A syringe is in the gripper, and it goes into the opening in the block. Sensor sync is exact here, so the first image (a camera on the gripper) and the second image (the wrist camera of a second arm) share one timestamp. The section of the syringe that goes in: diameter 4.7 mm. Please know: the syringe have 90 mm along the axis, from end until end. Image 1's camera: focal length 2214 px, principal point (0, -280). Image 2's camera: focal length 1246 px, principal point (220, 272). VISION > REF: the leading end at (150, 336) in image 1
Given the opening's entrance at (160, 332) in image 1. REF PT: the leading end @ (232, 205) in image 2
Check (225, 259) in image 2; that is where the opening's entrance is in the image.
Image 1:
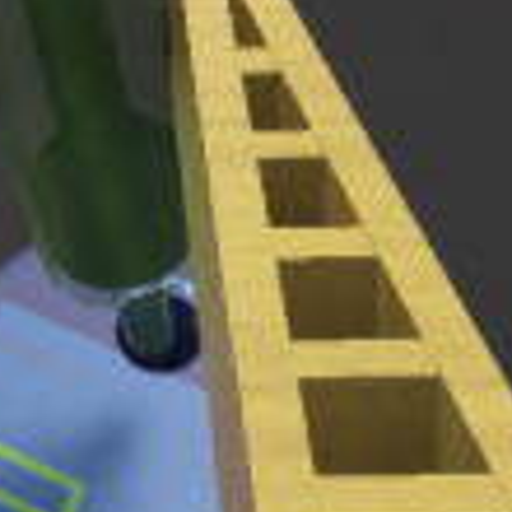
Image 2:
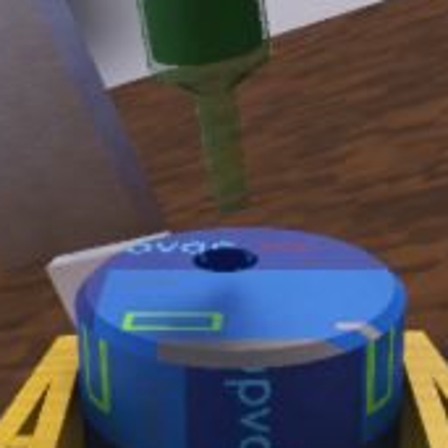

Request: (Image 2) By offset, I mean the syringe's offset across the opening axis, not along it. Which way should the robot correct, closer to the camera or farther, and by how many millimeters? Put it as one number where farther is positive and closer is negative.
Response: +4.9 mm

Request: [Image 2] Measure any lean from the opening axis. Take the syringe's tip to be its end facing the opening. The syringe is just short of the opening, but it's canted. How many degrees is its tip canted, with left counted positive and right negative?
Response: -7°

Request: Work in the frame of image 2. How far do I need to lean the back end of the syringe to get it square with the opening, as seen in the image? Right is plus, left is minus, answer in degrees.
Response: 7°

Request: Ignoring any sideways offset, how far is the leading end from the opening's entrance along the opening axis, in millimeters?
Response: 8.7 mm

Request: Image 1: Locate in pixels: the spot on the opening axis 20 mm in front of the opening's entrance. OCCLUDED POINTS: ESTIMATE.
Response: (164, 213)

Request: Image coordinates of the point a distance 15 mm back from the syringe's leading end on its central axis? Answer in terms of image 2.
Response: (212, 79)

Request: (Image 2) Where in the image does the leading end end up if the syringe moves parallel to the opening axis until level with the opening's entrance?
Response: (233, 275)

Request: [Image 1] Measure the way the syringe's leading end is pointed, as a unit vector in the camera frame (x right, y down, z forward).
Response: [0.17, 0.68, 0.71]

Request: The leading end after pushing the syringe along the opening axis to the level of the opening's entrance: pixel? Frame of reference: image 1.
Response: (149, 385)

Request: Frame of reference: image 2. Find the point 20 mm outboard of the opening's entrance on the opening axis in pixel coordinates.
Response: (222, 98)

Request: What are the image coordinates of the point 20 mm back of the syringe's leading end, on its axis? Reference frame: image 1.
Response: (117, 210)

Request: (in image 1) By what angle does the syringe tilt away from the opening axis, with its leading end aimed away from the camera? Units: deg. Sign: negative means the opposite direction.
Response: 0

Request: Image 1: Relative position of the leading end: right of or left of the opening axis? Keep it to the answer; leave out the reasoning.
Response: Left

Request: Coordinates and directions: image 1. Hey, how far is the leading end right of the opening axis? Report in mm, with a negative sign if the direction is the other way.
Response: -0.8
